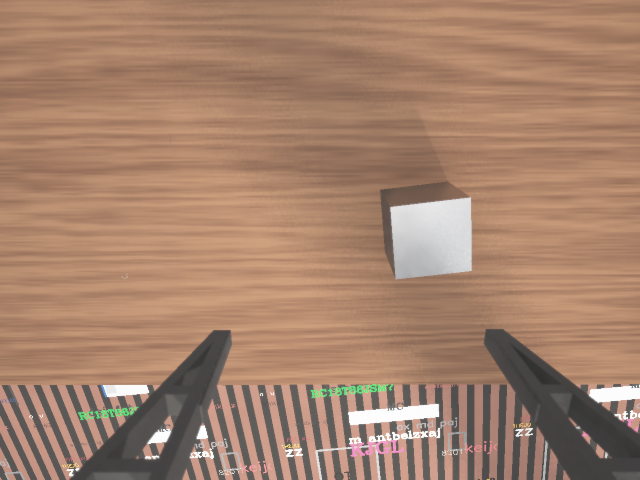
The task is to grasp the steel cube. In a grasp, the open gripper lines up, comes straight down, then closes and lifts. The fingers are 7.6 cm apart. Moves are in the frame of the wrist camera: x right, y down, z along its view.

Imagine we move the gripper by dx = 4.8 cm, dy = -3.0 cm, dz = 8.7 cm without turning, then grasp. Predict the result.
It's held firmly, and lifts cleanly.
